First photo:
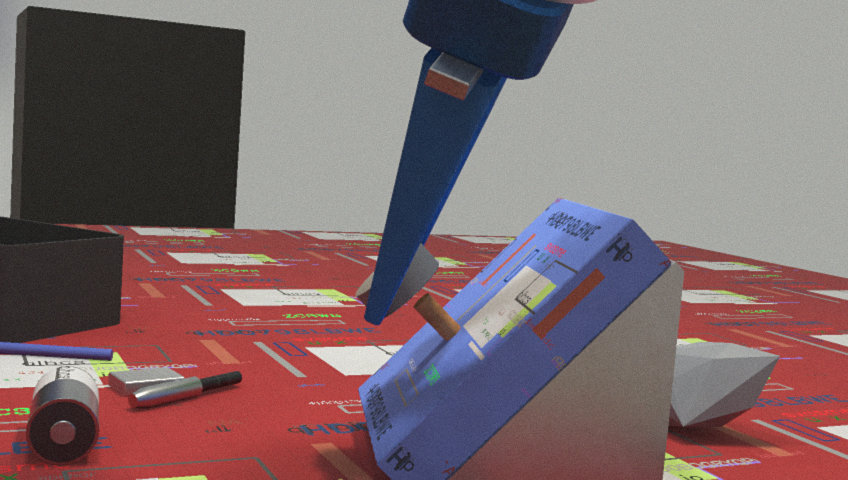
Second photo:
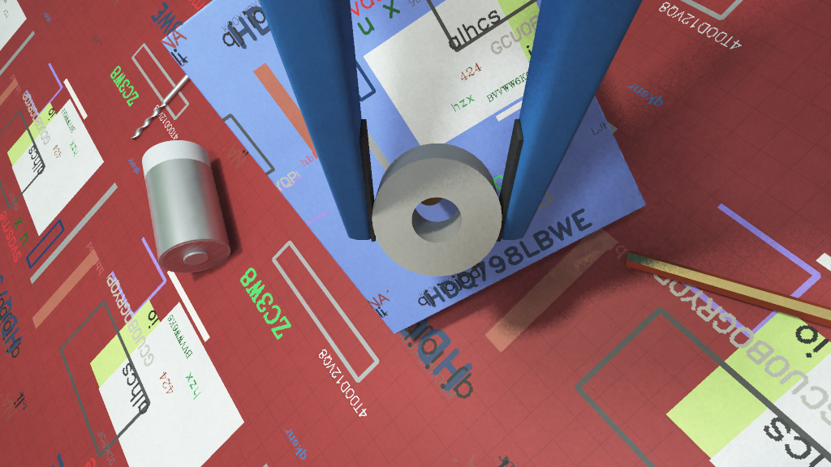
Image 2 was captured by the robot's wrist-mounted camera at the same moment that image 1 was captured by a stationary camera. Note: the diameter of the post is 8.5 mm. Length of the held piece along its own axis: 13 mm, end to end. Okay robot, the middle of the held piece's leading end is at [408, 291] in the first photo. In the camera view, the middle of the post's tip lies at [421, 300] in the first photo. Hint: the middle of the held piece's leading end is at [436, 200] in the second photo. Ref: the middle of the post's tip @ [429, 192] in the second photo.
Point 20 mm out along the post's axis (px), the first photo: [387, 265]
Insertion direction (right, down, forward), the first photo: [0.68, 0.71, 0.17]
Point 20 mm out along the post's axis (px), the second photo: [431, 220]
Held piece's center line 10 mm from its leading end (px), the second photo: [436, 215]
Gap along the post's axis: 6.7 mm
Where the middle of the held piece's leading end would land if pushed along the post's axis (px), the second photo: [436, 192]
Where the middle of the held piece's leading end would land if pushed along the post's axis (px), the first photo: [419, 302]

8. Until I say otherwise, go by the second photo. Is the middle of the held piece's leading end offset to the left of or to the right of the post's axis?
Right

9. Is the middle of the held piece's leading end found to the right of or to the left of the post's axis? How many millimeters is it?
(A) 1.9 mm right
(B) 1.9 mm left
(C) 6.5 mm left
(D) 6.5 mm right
A

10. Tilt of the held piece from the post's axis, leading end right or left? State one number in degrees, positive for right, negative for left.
2.2

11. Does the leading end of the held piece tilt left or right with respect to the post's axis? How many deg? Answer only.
2.2° right

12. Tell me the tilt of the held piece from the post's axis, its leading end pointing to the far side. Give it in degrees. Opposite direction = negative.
0.3

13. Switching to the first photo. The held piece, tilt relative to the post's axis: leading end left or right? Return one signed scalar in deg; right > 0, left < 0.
-1.3
